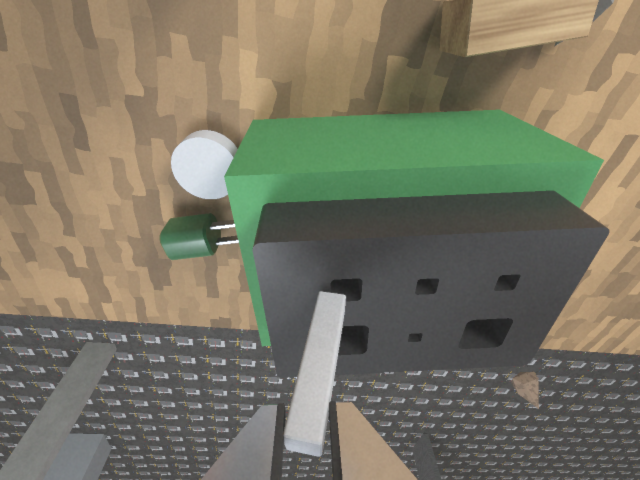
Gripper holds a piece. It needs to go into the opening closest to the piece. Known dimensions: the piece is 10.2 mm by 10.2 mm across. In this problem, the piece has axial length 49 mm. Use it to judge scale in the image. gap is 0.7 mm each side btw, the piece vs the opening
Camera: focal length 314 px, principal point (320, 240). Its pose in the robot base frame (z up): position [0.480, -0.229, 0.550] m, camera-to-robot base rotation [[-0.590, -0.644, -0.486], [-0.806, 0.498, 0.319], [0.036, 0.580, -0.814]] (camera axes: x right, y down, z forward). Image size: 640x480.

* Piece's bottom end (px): (332, 301)
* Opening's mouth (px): (346, 290)
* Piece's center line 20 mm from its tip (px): (322, 348)
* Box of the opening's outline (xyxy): [330, 278, 362, 302]
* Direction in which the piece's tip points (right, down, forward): [0.19, -0.63, 0.75]
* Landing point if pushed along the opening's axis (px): (331, 298)

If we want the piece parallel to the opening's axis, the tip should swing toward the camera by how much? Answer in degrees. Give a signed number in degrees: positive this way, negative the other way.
-3

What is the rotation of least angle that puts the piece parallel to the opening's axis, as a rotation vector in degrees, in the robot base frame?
[13, -4, 0]

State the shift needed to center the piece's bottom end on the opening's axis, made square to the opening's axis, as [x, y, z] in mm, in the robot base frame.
[-0.1, -6.6, 0.0]

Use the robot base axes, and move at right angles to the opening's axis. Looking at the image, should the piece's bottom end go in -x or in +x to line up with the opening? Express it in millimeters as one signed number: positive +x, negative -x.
-0.1

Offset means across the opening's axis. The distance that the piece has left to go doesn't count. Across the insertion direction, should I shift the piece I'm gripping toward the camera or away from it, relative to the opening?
I should shift it toward the camera.

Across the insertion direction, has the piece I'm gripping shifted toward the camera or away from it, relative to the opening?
It has shifted away from the camera.

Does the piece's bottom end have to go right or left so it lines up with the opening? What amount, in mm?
5.8 mm right

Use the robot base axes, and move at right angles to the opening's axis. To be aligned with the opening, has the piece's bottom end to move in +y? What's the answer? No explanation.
No

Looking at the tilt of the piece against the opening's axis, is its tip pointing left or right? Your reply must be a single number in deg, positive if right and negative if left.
13
